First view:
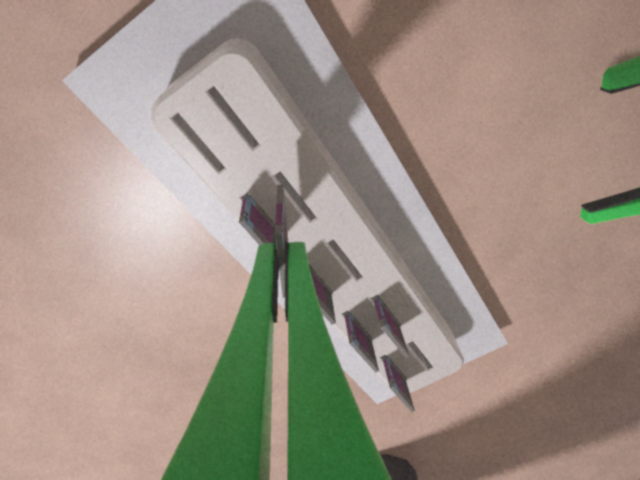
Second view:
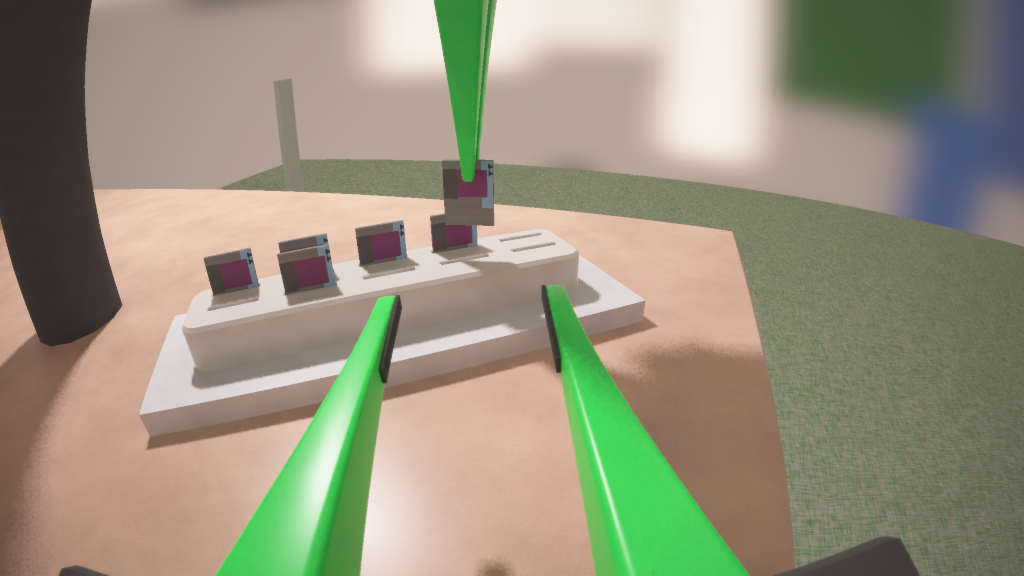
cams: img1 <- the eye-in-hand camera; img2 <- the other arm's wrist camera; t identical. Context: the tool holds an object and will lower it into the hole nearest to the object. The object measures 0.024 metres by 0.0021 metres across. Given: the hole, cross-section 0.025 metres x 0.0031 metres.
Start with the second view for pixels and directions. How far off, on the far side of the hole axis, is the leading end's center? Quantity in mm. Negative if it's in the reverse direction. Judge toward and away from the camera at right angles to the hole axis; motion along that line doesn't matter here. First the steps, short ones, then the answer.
The second view: leading end at [469, 224], hole at [465, 259]
The first view: leading end at [283, 214], hole at [296, 197]
Let g be the gap along the axis, d the offset away from the second view's camera, and s the offset to the right in the second view
s ≈ 2.9 mm
In the second view it looks 16.5 mm out along the axis: 0.92 g + 0.39 d = 16.5
In the first view it looks -5.0 mm across the axis (right is positive): -0.97 d - 0.24 s = -5.0
Solving: g = 16.1 mm, d = 4.4 mm
Answer: 4.4

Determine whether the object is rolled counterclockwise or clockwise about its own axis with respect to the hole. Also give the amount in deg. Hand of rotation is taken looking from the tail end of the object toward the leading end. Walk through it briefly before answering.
Across its leading end, its midline runs from [445, 224] to [494, 225]
Matched to the hole, that would run from [446, 228] to [492, 221]
So it's rolled about 31° clockwise
Answer: clockwise, 31°

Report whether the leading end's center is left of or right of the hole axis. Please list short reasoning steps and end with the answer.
Leading end at [469, 224], hole at [465, 259]
Gap along the axis ≈ 16.0 mm
Pushed straight in, it lands at [471, 255]
Its miss has a component of 5.9 px right
Scale that way ≈ 2.02 px/mm
Offset = 5.9 / 2.02 = 2.9 mm
Answer: right
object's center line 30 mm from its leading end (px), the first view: [282, 263]
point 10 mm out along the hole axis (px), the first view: [296, 209]
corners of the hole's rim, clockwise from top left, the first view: [273, 175], [280, 171], [317, 218], [310, 222]
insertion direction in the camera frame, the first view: [-0.07, -0.54, 0.84]
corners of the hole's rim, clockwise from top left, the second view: [439, 262], [487, 253], [490, 255], [441, 264]
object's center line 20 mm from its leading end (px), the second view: [468, 184]
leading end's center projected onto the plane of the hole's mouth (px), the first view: [283, 194]

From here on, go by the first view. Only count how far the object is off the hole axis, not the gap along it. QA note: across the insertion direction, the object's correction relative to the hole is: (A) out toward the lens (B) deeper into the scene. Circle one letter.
B

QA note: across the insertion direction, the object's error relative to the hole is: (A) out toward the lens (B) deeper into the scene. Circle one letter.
A

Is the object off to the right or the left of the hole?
It's off to the left.
